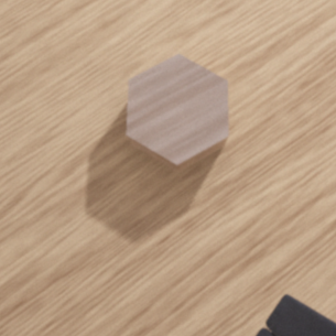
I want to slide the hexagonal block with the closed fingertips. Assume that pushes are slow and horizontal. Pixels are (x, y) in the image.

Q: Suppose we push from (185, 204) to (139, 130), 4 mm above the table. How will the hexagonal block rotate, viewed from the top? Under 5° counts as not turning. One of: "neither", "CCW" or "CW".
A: CW
